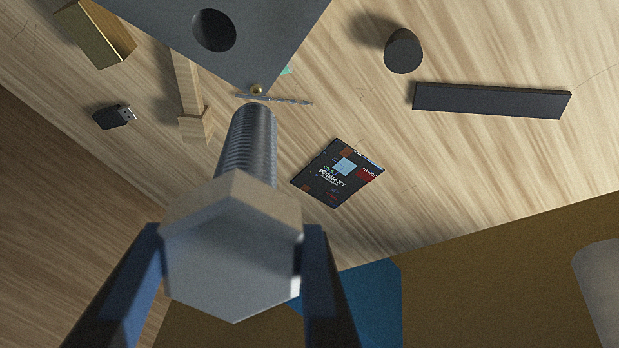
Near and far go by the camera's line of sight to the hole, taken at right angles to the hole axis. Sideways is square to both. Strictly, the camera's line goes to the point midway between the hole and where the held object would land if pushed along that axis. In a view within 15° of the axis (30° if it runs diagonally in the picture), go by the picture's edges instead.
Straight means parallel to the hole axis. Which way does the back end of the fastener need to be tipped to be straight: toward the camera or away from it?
The back end needs to be tipped away from the camera.
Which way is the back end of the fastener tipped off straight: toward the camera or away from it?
The back end is tipped toward the camera.
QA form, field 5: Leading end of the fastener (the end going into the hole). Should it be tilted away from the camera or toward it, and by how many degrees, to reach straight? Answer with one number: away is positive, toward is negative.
-21°
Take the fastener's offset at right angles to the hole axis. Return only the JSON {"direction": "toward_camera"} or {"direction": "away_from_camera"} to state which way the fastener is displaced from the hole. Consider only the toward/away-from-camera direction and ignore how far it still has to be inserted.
{"direction": "away_from_camera"}
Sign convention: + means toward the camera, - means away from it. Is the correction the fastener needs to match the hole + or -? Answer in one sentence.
The correction is +.
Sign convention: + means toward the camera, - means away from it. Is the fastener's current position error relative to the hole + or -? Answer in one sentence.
The error is -.
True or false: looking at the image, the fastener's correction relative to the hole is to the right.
False
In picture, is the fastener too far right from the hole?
Yes
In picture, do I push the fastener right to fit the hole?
No
